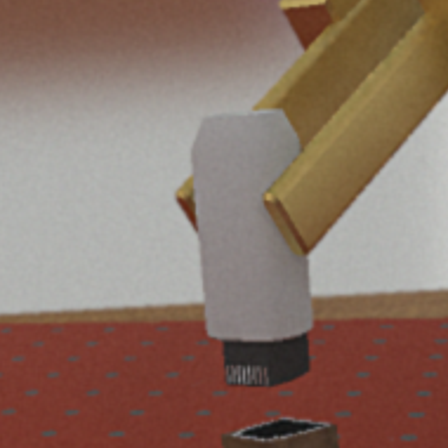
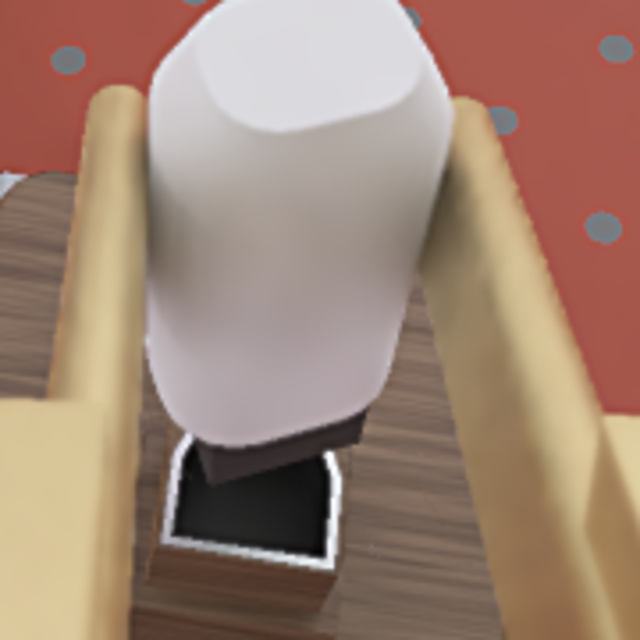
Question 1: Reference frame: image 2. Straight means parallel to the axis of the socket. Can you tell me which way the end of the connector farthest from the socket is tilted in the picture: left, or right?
Left
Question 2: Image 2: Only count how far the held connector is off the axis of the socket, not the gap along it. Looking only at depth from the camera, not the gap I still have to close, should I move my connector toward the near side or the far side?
Toward the near side.
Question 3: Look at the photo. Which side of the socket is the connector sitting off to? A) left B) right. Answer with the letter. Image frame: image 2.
A
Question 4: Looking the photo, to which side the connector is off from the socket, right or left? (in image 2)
Left
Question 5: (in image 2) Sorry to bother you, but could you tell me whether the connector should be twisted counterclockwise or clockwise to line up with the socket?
Clockwise
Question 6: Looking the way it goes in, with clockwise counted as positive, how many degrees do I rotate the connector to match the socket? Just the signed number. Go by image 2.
+24.6
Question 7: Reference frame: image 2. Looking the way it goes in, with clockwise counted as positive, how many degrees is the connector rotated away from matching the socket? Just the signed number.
-24.6
